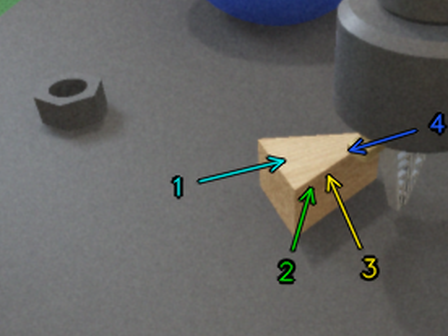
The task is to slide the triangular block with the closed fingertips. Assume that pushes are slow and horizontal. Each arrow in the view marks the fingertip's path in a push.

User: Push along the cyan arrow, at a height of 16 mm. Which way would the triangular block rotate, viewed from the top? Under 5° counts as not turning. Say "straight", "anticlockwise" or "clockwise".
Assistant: clockwise
